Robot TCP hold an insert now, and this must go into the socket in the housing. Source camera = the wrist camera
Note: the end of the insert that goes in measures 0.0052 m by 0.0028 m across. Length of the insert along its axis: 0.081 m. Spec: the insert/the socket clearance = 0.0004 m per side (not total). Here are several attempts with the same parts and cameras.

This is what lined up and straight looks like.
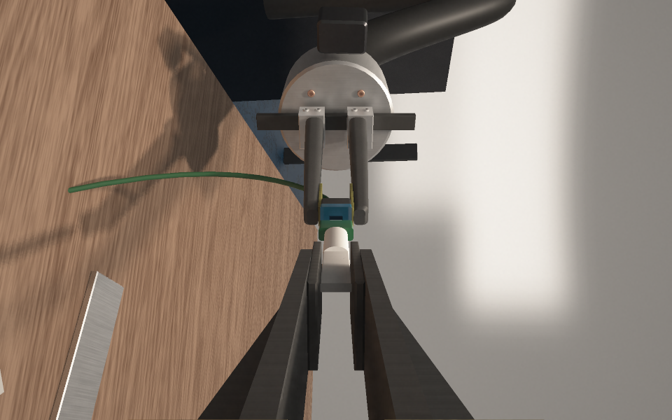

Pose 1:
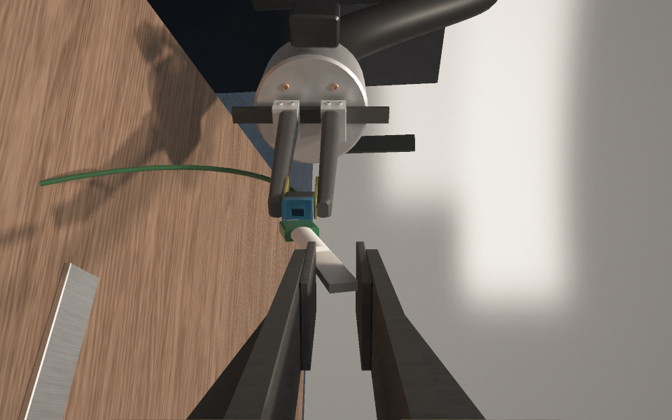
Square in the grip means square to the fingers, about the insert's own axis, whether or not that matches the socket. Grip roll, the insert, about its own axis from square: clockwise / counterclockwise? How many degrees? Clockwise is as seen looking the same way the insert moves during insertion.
0°
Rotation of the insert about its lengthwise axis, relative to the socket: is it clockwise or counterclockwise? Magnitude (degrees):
0°
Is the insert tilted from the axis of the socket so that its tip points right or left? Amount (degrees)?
15° left
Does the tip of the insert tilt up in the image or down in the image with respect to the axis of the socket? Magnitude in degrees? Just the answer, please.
1° down

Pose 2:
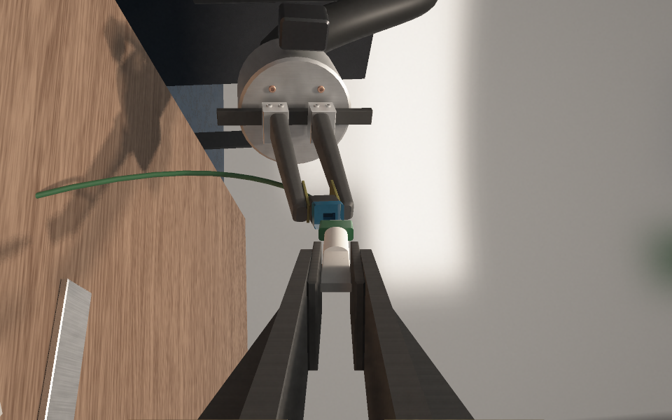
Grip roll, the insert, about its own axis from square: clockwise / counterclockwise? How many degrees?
0°
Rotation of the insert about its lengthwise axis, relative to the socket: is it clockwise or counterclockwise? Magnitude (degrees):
0°
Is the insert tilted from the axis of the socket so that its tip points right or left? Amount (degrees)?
11° right
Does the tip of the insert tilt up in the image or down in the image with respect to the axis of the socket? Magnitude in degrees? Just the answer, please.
2° down

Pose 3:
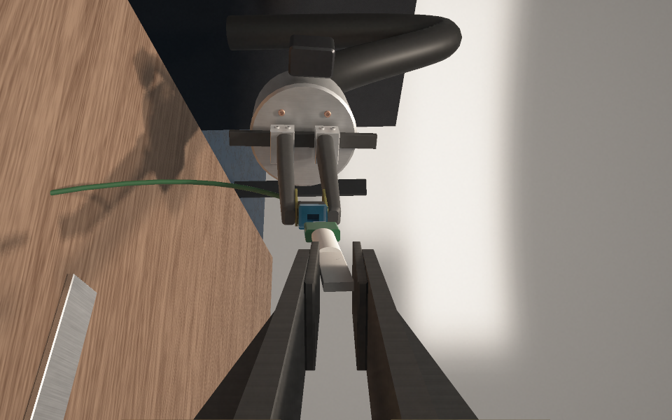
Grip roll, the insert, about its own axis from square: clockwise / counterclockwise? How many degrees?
0°
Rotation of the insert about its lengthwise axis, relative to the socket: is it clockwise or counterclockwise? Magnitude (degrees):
1° counterclockwise
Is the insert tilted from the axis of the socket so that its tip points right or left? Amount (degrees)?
0°
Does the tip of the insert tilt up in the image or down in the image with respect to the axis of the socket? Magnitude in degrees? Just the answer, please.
4° up
